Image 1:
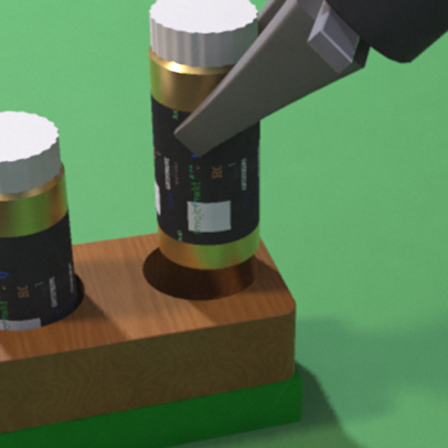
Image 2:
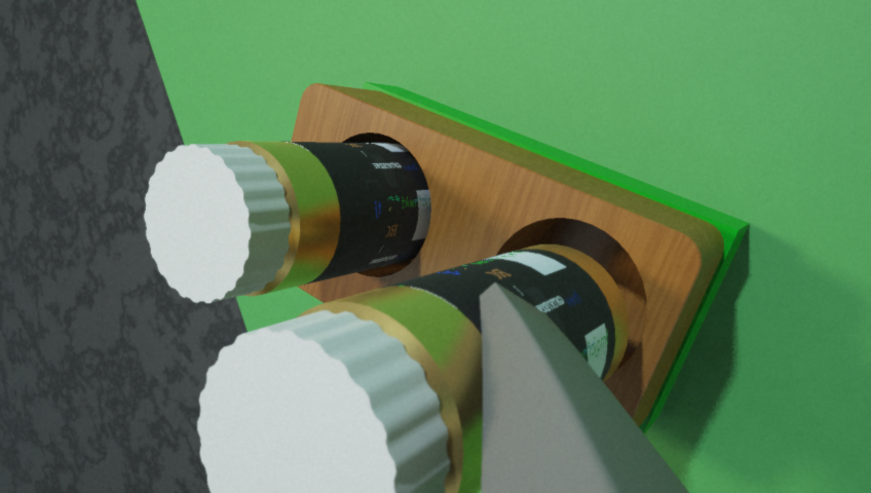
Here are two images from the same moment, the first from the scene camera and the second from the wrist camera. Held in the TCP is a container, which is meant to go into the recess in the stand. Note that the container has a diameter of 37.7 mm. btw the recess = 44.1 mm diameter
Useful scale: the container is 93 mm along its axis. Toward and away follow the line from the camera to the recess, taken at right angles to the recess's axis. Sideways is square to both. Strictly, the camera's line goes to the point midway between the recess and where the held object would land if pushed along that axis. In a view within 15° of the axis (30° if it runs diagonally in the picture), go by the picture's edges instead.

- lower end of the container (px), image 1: (209, 245)
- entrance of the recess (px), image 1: (201, 267)
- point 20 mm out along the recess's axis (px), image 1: (200, 222)
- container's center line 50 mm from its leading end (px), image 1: (206, 125)
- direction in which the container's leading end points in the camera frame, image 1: [-0.05, 0.82, 0.58]
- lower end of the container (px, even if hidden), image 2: (555, 318)
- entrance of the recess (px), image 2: (561, 301)
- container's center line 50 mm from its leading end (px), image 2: (451, 373)
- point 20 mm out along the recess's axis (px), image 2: (529, 317)
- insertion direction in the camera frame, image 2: [0.53, -0.12, 0.84]
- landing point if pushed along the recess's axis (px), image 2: (570, 310)
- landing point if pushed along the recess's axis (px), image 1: (209, 267)
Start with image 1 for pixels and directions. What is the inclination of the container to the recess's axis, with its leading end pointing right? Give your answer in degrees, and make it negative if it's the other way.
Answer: 0
